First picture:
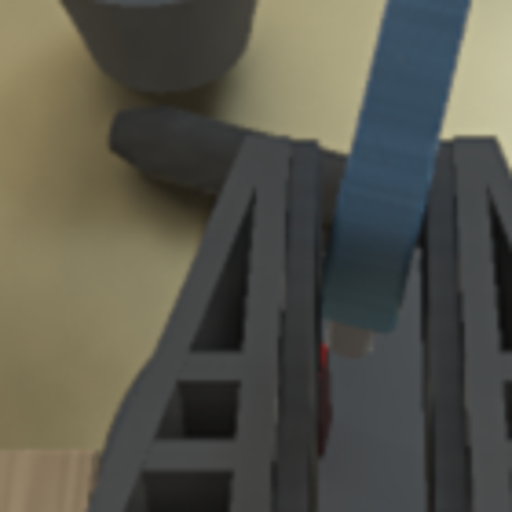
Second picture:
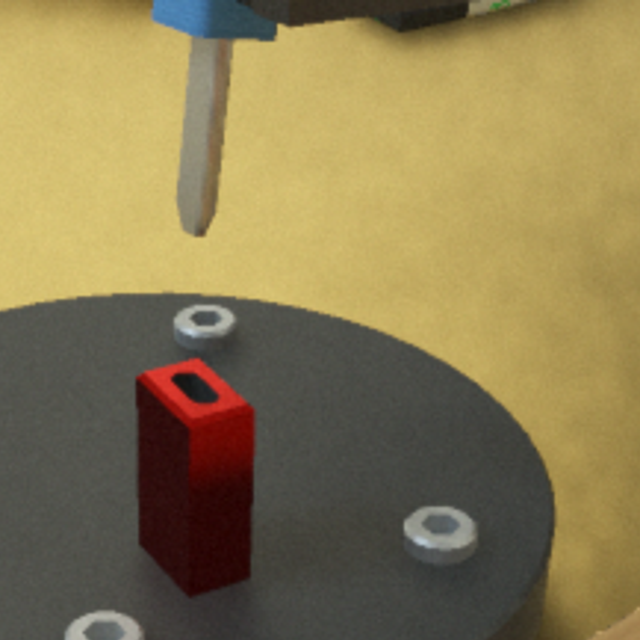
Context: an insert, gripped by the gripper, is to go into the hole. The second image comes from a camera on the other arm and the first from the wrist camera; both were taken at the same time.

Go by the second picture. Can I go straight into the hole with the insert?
No. Tilt the insert's rear end 5 degrees left and 13 degrees to the near side, pivoting on its lower end. Shift the insert 0.008 m to the near side. Then slide it straight in.

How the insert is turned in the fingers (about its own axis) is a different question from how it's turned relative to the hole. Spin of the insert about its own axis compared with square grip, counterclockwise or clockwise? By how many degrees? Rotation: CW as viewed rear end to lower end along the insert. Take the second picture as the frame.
clockwise, 12 degrees
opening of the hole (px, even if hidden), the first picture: [284, 355]
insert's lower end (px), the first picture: [346, 352]
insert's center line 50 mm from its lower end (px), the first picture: [417, 50]
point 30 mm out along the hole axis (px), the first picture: [265, 144]
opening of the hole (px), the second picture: [195, 387]
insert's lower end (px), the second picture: [193, 233]
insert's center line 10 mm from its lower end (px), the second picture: [208, 76]
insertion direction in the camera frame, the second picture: [-0.03, 0.77, 0.64]
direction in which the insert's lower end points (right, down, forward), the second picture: [-0.11, 0.89, 0.44]
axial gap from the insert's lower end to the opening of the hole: 0.007 m
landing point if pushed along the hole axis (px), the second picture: [192, 331]
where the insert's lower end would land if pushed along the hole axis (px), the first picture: [348, 397]

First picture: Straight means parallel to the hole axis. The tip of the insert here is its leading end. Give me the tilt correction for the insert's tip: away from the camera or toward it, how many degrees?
Toward the camera, 13°

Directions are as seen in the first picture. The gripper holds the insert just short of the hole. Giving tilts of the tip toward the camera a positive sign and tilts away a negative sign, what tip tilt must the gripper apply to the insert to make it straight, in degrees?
+13°
